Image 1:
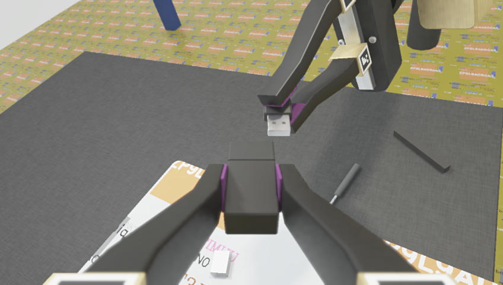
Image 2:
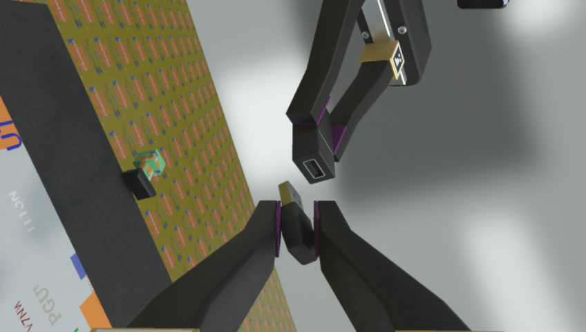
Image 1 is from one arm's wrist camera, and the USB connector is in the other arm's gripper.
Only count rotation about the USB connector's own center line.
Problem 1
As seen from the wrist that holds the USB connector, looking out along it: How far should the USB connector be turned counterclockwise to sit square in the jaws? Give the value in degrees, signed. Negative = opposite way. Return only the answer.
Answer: -25

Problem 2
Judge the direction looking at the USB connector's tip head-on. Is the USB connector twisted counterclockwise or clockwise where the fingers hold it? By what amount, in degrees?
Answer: clockwise, 25°

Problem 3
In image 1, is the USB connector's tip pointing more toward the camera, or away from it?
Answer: toward

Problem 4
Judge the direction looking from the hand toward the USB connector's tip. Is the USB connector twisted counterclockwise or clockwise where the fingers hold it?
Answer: counterclockwise

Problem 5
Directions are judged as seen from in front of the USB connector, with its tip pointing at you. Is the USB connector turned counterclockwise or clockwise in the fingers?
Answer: clockwise
